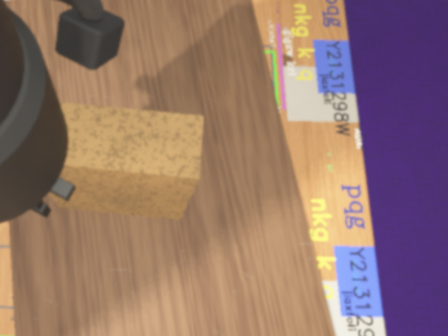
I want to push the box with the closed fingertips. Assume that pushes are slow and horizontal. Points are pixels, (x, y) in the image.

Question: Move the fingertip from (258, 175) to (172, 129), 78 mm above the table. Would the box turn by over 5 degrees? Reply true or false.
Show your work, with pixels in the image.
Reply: In the image, it goes mostly left.
The center of mass is at (119, 169). Projected to the push's height, it's at (117, 152).
The push's line passes above the center of mass.
Pushing left, above the center of mass, turns it counterclockwise.
Answer: true
